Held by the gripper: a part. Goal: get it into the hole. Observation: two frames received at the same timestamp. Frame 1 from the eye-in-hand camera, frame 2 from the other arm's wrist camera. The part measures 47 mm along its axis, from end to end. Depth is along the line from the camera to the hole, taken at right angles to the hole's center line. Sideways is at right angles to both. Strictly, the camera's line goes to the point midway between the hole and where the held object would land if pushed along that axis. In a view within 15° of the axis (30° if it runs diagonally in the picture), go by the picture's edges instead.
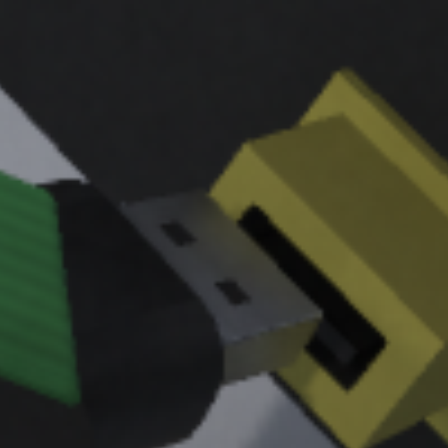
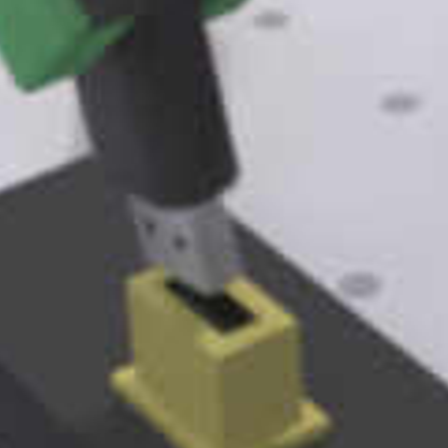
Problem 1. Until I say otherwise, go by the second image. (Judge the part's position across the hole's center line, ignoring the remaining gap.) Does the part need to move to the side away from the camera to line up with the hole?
No

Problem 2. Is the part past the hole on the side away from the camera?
Yes

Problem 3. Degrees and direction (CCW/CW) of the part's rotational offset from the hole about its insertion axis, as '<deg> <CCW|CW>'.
4.4 CCW

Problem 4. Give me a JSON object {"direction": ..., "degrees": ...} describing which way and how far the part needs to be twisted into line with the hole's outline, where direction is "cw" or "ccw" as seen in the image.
{"direction": "cw", "degrees": 4.4}

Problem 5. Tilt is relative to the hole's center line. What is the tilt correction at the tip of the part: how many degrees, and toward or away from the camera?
3.4° away from the camera

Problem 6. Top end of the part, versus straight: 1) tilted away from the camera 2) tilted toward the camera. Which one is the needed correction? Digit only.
2

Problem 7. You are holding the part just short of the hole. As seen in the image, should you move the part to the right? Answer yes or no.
Yes

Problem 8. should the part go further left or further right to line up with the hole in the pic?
further right

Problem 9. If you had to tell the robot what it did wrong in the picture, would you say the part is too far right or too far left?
I'd say it's too far left.

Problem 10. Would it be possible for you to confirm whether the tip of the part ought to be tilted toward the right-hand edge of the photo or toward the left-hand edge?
It ought to be tilted toward the left-hand edge.

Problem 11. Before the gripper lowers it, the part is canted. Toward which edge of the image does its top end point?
Left

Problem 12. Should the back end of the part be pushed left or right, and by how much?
Right, 7.7°
